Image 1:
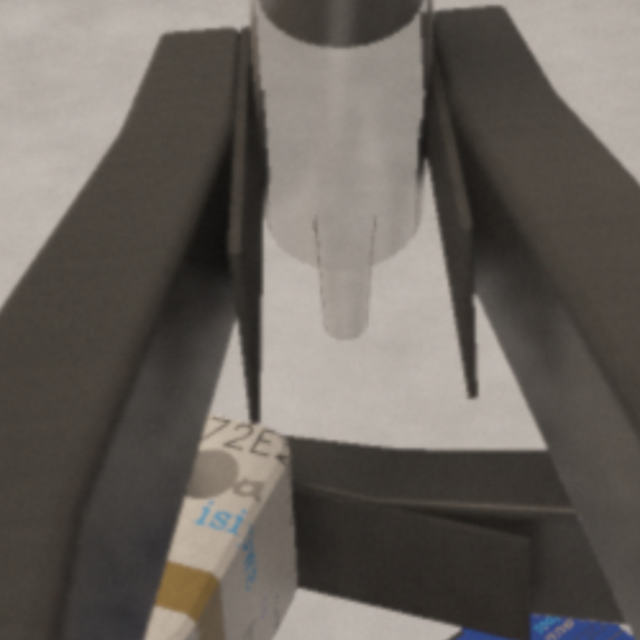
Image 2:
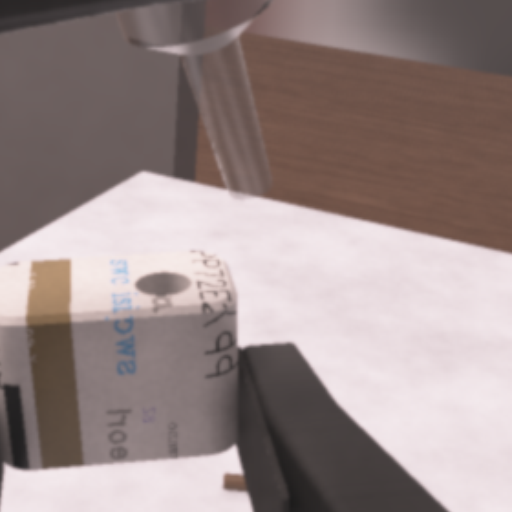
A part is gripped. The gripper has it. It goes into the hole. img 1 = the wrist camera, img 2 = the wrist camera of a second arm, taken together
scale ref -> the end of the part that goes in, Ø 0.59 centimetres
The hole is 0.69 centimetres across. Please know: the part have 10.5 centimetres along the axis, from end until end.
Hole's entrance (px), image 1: (205, 473)
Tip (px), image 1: (345, 320)
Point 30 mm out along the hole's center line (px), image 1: (184, 236)
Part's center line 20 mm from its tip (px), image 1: (344, 199)
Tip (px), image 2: (250, 187)
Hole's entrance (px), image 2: (163, 283)
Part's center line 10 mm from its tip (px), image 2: (225, 101)
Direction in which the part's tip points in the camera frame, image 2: [0.26, 0.78, 0.57]
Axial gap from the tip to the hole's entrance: 16 mm
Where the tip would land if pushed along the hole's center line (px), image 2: (250, 325)
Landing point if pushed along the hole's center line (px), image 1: (349, 439)

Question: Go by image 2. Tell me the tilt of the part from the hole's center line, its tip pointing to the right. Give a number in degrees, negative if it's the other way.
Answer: +15

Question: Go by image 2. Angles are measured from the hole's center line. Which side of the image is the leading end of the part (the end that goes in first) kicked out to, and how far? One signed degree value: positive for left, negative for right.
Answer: -15°

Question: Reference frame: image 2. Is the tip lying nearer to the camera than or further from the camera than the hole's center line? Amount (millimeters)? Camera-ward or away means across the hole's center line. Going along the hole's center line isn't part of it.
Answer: 11 mm nearer

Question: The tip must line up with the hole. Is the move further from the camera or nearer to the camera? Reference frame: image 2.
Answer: Further

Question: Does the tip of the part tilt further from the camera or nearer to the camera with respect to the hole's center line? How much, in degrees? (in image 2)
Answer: 9° further
